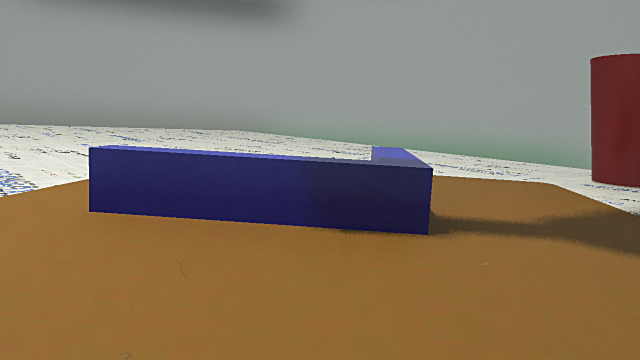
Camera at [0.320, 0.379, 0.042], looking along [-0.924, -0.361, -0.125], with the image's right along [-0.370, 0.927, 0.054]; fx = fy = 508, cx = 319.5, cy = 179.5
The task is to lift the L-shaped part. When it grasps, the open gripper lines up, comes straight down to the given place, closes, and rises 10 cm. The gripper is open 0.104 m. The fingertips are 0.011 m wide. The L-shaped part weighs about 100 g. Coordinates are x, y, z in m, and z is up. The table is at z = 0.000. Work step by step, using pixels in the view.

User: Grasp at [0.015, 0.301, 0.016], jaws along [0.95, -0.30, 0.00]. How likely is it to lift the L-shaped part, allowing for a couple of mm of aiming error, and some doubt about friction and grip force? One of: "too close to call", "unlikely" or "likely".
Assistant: Open fingertips: [331, 166] and [423, 159]
Their height above the table: 0.016 m
Way in: clear.
The fingers overlap it by 0.010 m from their tips.
They meet a corner or a slope.
That's too steep for friction to hold.
Answer: unlikely
